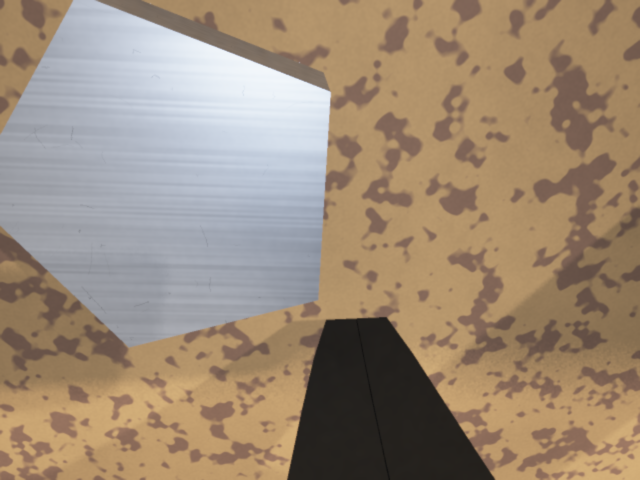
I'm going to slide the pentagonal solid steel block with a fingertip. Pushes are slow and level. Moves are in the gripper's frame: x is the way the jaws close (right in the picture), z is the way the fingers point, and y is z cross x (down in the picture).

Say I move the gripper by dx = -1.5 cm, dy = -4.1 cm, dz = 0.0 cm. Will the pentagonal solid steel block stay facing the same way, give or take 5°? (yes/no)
no

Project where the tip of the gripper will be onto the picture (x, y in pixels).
(275, 161)

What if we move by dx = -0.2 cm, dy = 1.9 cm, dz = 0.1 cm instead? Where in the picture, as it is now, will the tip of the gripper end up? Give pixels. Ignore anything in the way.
(348, 394)

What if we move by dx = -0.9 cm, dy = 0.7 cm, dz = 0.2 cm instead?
(314, 353)

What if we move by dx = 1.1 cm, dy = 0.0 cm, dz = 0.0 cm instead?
(402, 331)
